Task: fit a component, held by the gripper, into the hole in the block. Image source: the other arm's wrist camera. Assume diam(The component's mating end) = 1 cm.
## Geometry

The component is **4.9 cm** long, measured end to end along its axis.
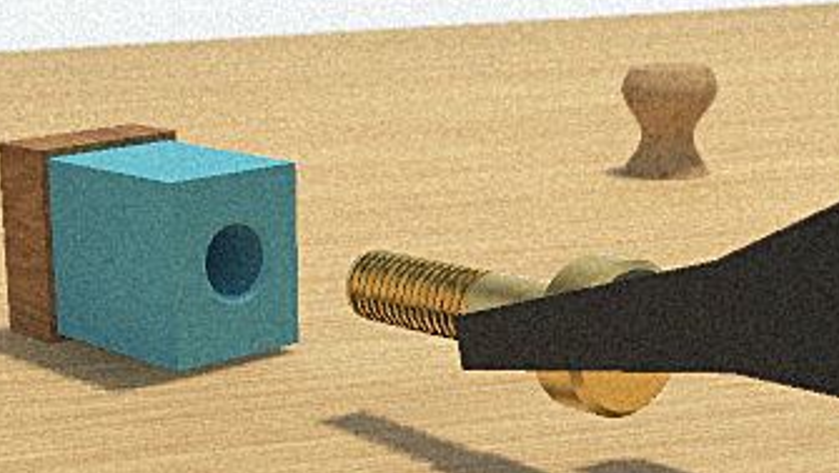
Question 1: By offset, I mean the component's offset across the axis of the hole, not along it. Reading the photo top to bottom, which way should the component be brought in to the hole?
Toward the bottom
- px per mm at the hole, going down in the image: 6.7

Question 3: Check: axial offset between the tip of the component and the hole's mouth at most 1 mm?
no
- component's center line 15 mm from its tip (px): (442, 299)
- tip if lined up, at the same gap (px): (375, 293)
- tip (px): (371, 283)
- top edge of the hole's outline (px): (246, 224)
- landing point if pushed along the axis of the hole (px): (234, 252)

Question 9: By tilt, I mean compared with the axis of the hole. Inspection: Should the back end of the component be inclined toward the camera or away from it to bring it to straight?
The back end should be inclined 4.7° away from the camera.

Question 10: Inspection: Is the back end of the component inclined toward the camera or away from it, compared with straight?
The back end is inclined 4.7° toward the camera.
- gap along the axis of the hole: 30.1 mm
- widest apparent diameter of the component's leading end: 70 px
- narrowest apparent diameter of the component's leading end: 54 px
